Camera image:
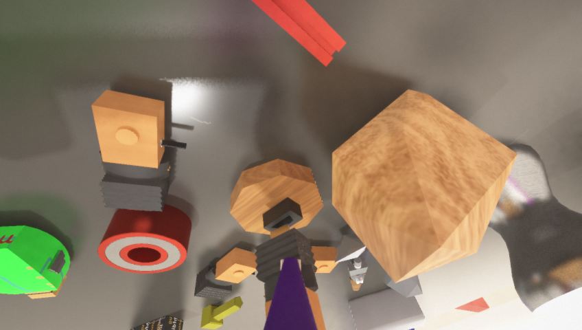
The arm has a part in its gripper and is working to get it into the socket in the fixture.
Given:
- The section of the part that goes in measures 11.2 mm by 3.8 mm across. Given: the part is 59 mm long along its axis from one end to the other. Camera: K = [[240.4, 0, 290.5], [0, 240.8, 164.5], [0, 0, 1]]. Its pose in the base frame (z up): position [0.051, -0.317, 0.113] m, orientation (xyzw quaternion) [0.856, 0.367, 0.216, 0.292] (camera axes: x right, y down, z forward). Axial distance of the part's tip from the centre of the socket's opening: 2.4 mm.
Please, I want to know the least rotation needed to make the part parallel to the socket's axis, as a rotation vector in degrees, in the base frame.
[1, 0, 0]
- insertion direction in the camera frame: [-0.16, -0.66, 0.74]

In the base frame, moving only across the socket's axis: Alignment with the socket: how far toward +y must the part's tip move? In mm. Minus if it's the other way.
2
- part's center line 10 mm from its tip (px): (283, 246)
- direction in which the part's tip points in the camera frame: [-0.16, -0.65, 0.74]
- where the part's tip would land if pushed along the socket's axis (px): (280, 225)
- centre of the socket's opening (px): (283, 223)

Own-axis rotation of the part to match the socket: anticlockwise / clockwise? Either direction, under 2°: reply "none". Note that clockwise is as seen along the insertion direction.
anticlockwise
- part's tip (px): (280, 229)

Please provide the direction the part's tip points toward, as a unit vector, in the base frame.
[0.00, -0.01, -1.00]

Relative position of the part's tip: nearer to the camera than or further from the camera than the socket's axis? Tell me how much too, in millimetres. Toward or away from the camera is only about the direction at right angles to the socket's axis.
further, 1 mm

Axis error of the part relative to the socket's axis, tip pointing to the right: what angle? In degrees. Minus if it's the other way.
-1
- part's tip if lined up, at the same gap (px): (283, 227)
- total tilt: 1°
